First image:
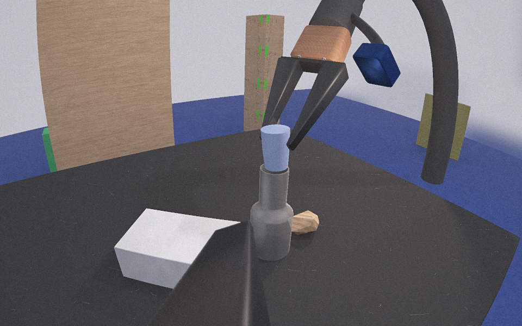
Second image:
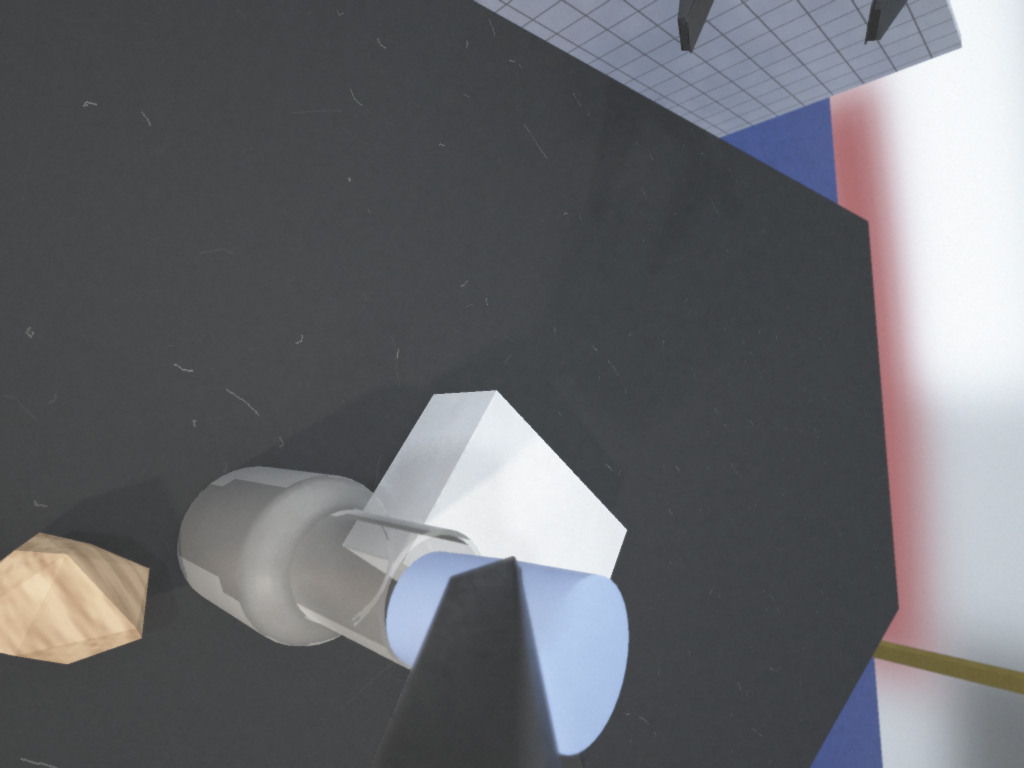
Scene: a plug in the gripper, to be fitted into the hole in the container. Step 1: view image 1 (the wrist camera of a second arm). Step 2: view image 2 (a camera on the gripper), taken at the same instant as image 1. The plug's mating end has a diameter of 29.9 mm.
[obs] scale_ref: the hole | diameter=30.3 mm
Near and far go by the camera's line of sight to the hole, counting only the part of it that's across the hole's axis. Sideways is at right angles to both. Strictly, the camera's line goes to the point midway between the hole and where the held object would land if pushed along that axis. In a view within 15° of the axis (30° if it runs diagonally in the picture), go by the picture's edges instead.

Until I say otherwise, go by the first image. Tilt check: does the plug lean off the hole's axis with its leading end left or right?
Right
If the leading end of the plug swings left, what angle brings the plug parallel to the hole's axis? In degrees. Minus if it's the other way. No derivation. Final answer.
4
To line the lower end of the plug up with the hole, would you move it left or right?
Left
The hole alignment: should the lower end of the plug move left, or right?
Left
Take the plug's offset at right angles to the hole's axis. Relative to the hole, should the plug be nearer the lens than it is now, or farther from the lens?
Nearer
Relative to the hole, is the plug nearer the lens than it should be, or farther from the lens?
Farther
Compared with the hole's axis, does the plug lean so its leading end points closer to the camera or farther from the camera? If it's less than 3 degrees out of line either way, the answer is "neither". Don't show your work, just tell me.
neither
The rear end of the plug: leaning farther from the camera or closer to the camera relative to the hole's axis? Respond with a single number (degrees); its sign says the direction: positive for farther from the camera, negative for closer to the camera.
-1
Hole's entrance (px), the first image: (274, 168)
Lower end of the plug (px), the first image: (276, 166)
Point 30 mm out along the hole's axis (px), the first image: (276, 143)
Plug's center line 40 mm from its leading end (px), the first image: (275, 132)
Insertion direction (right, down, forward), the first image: [-0.03, 0.91, 0.41]
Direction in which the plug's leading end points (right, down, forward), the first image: [0.04, 0.90, 0.42]
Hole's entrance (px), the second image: (437, 597)
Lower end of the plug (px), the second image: (430, 607)
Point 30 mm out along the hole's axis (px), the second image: (526, 628)
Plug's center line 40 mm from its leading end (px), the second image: (568, 654)
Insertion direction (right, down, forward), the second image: [-0.71, 0.05, 0.70]
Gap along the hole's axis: 1.2 mm
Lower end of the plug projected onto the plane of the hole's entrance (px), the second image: (427, 606)
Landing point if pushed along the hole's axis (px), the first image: (276, 167)
